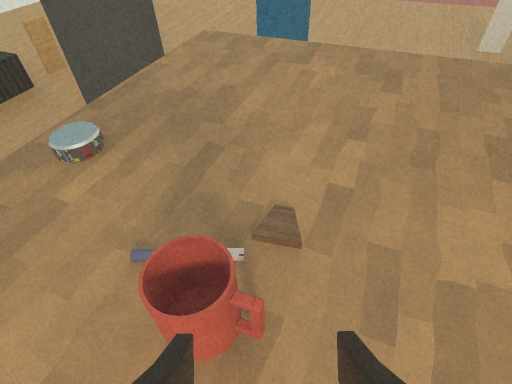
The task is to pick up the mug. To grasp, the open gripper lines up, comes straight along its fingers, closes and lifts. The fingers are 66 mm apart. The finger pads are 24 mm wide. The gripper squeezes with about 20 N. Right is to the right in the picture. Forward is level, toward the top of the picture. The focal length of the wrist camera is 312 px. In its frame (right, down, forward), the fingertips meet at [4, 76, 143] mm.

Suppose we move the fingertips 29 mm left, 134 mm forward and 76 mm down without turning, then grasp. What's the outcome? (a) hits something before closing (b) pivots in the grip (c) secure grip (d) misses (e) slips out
e

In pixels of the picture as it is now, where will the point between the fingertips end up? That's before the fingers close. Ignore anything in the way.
[232, 231]

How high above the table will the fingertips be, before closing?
103 mm

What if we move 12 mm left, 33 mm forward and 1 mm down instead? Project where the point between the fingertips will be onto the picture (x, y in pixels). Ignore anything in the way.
[240, 291]

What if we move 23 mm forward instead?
[264, 309]
